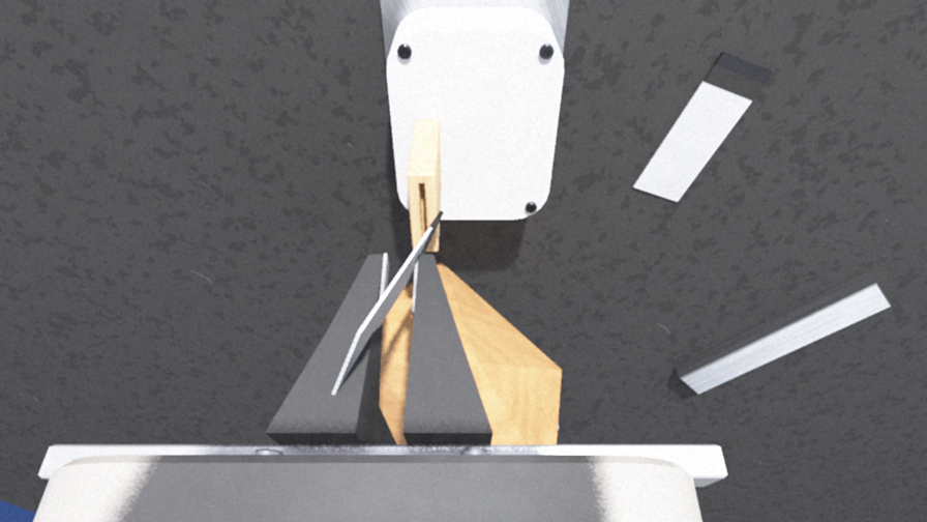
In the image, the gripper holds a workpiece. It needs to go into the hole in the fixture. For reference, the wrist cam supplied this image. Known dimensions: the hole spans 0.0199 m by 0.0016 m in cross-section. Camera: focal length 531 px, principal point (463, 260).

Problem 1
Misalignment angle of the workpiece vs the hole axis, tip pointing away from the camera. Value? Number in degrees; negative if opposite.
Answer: 10

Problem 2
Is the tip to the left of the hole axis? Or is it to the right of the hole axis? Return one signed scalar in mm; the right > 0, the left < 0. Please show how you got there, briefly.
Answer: Tip at (428, 240), hole at (423, 215)
Gap along the axis ≈ 4.4 mm
Pushed straight in, it lands at (429, 230)
Its miss has a component of 7.6 px to the right
Scale that way ≈ 3.7 px/mm
Offset = 7.6 / 3.7 = 2.1 mm
So: 2.1

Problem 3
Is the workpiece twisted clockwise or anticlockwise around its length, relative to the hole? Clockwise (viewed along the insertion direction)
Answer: clockwise

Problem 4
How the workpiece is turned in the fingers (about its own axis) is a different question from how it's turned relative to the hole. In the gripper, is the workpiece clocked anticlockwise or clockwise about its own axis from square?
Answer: clockwise

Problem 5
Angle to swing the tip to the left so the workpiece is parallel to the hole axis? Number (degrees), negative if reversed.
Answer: 15

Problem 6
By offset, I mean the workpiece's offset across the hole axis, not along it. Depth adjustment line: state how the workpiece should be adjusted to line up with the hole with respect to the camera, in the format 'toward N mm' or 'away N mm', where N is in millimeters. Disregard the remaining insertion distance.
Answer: toward 4.7 mm

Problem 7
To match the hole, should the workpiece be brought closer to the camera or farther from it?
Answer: Closer

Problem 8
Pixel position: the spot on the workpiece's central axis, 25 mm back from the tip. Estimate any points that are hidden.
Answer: (396, 288)

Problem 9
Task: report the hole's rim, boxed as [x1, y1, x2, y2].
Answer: [418, 183, 427, 244]

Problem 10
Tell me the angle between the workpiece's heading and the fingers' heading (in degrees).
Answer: 32

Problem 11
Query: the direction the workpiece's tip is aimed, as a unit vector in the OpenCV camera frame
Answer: [0.24, -0.47, 0.85]

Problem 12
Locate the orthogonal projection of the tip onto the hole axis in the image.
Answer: (422, 225)
